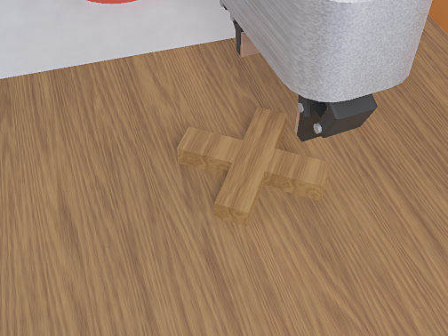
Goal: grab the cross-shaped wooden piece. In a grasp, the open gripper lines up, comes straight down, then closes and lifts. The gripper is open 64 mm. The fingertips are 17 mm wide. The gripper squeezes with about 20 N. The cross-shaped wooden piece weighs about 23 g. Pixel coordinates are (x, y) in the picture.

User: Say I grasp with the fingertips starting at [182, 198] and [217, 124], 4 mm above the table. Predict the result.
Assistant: It's held firmly, and lifts cleanly.
